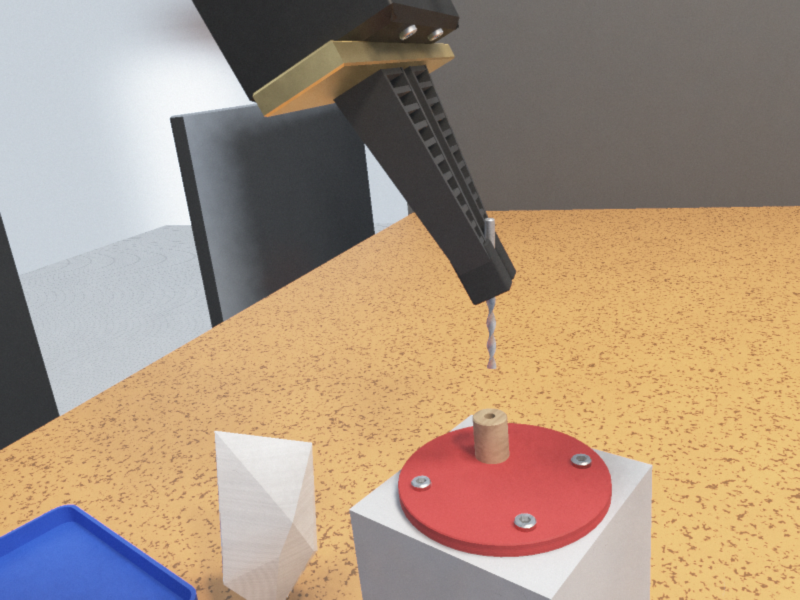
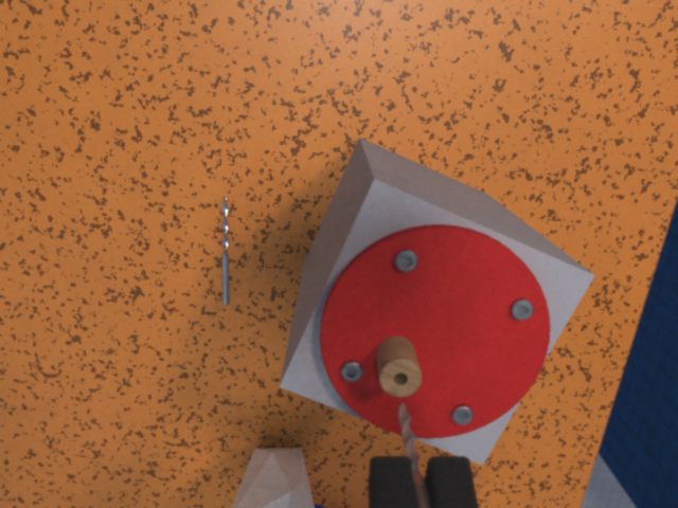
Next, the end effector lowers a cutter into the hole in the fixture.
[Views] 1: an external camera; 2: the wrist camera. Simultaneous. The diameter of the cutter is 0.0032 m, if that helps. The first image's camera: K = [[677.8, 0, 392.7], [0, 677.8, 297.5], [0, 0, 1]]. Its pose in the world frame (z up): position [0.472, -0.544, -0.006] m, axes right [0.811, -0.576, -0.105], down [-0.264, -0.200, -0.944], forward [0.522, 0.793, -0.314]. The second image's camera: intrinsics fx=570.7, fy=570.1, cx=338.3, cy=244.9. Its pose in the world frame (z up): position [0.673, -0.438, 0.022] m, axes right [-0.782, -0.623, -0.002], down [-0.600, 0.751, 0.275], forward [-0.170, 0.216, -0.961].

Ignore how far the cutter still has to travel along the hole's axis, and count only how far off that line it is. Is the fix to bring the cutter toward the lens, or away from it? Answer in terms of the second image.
Away from the lens, 1.8 mm.

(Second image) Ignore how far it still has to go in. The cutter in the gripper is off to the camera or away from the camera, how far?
To the camera, 1.8 mm.

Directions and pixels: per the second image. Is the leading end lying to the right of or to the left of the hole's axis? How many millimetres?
0.9 mm left

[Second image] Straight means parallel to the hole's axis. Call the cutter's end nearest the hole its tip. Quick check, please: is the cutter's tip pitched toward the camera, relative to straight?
No
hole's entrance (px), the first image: [489, 416]
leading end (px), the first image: [491, 368]
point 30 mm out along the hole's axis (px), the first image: [484, 335]
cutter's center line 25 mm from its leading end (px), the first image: [490, 297]
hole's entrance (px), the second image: [400, 379]
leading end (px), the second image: [403, 408]
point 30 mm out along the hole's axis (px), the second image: [414, 444]
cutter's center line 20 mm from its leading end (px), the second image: [412, 456]
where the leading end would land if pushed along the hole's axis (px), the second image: [396, 374]
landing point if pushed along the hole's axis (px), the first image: [494, 414]

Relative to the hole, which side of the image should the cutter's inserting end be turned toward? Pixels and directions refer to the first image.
Right
